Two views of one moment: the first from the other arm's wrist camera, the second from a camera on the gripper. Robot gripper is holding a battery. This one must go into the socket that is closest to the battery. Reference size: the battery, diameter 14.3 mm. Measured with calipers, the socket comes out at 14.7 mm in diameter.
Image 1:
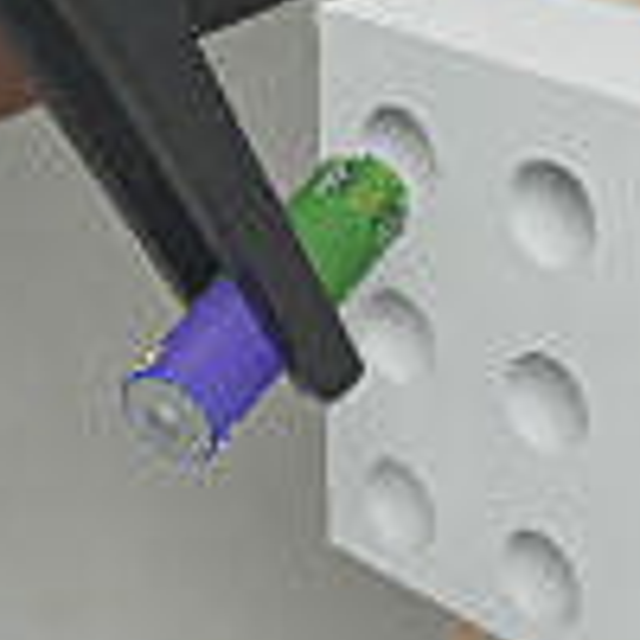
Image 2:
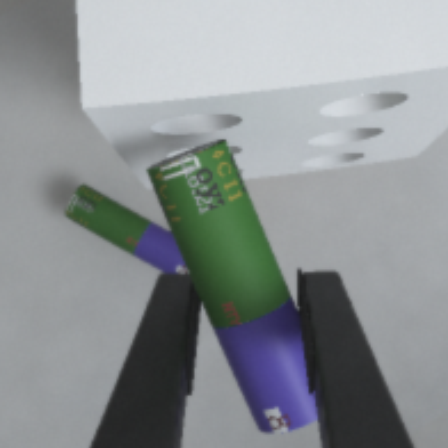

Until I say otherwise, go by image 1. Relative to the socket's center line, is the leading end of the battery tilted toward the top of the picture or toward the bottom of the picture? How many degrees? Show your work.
Leading end at (366, 192)
50 mm back along its center line: (167, 419)
If it were straight, that would be at (74, 307)
The difference has a component of 137.1 px toward the bottom of the picture
At about 8.06 px/mm, that's 137.1 / 8.06 = 17.0 mm
Its back end leans asin(17.0 / 50) = 20° that way, so its leading end points toward the top of the picture
So: Up, 20°

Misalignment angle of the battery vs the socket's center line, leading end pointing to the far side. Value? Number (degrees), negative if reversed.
7

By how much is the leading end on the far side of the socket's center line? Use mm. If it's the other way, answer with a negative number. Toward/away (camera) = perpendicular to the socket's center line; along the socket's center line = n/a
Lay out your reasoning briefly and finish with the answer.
Image 1: leading end at (366, 192), socket at (398, 158)
Image 2: leading end at (185, 153), socket at (196, 124)
Let g be the gap along the axis, d the offset away from image 1's camera, and s the offset downward in image 1
s ≈ 2.7 mm
In image 1 it looks 5.7 mm out along the axis: 0.76 g + 0.65 d = 5.7
In image 2 it looks -2.3 mm across the axis (right is positive): -0.85 d + 0.53 s = -2.3
Solving: g = 3.7 mm, d = 4.4 mm
So: 4.4
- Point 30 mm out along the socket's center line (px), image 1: (230, 223)
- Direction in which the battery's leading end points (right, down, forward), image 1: [0.55, -0.61, 0.57]
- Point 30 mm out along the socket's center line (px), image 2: (217, 309)
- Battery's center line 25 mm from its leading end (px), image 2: (242, 289)
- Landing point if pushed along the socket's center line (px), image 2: (183, 131)
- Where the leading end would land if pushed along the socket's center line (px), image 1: (385, 184)
